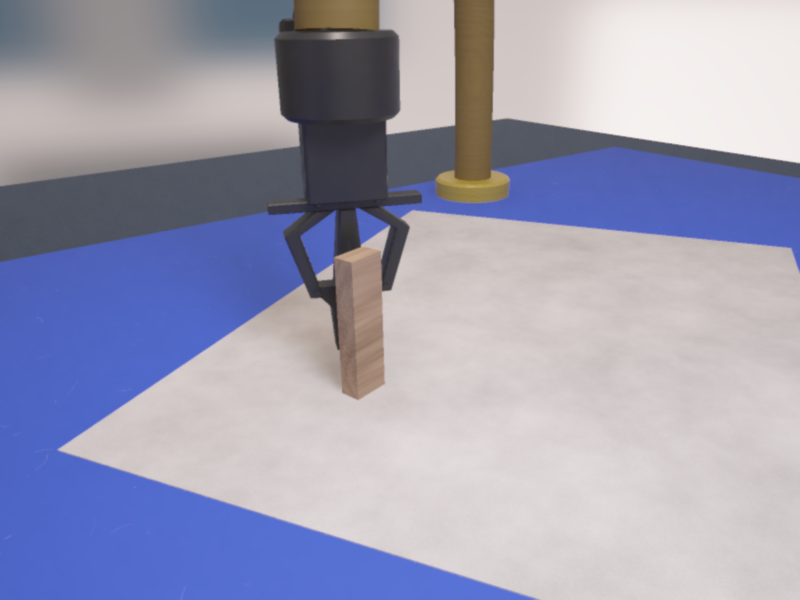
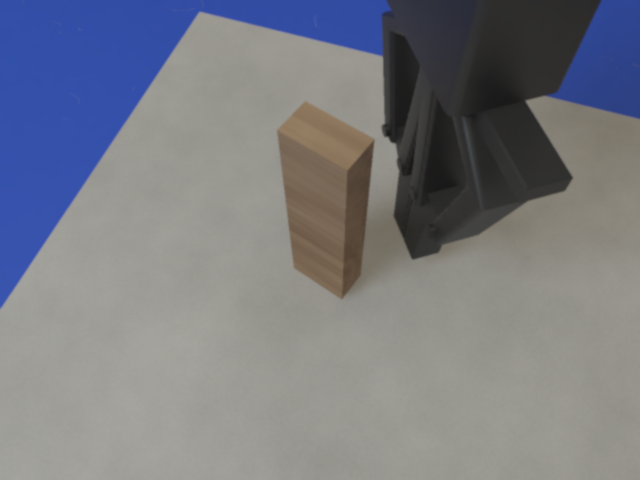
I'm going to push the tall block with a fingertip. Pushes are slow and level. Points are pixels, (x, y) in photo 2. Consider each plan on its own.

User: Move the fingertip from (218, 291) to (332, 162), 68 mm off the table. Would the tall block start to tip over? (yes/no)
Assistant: yes

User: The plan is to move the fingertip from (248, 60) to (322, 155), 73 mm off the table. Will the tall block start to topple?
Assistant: Yes.
